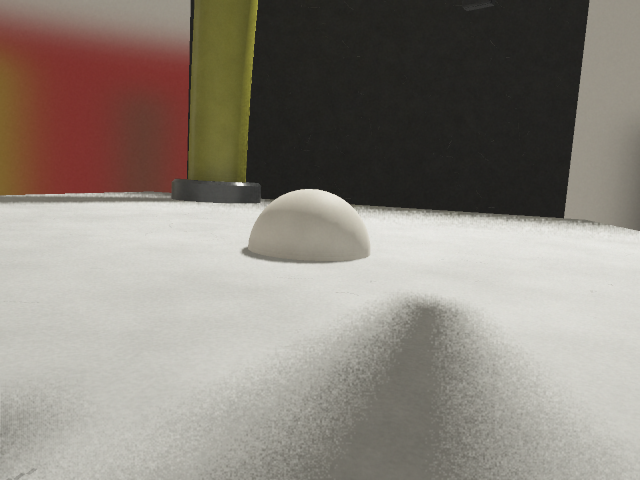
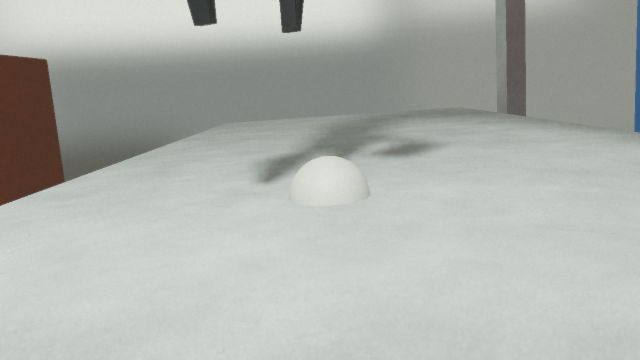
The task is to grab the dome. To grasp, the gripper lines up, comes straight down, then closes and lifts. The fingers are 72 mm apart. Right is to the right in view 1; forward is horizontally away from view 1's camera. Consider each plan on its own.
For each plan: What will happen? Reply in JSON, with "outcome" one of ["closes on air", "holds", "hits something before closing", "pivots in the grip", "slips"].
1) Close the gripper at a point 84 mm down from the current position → {"outcome": "closes on air"}
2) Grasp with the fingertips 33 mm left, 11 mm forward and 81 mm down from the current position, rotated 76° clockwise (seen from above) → {"outcome": "slips"}
